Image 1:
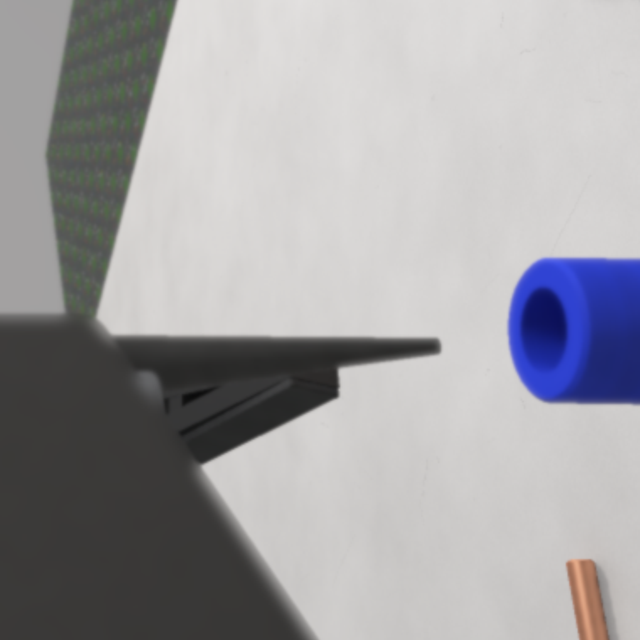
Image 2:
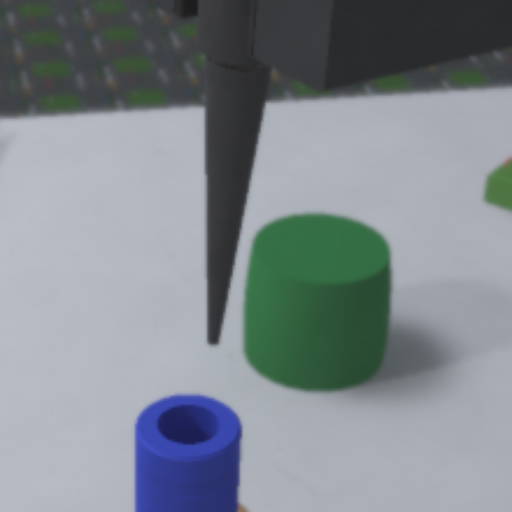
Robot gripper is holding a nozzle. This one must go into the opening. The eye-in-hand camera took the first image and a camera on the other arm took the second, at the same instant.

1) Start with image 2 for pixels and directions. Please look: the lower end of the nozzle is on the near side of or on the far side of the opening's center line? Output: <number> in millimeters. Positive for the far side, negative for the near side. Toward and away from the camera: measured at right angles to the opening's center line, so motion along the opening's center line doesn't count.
2.1
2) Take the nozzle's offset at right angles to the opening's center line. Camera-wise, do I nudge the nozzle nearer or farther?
nearer
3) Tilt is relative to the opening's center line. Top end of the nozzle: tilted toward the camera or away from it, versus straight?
Toward
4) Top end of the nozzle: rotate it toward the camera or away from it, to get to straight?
Away
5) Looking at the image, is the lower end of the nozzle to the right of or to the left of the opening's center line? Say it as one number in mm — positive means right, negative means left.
2.6
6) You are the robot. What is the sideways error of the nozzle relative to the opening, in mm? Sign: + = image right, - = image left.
+2.6 mm
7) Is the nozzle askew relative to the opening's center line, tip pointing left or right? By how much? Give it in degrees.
2° left
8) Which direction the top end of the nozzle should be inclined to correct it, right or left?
It should be inclined to the left.
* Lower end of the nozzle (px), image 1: (437, 346)
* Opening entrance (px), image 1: (543, 329)
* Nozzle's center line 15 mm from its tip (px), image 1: (256, 357)
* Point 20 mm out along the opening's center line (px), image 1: (311, 326)
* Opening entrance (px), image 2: (188, 424)
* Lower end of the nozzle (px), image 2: (213, 341)
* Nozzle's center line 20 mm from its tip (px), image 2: (226, 201)
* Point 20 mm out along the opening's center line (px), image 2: (191, 281)
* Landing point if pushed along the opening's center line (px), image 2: (210, 413)
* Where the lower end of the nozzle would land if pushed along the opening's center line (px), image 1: (563, 347)
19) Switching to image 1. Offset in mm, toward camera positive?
3.0 mm
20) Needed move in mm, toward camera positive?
-3.0 mm
